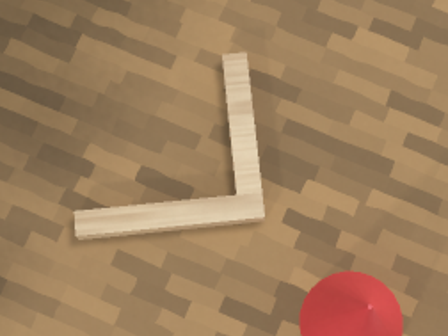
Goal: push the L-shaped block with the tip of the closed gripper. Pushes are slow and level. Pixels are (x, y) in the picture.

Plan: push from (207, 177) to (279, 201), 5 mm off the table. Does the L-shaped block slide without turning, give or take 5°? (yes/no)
yes
